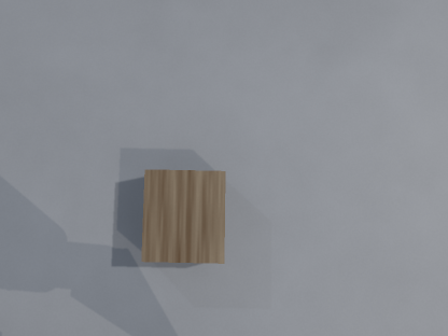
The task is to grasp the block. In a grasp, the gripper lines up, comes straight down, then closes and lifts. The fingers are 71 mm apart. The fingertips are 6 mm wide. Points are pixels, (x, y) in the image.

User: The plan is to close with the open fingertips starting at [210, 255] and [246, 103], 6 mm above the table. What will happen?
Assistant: A finger hits the block on the way in.
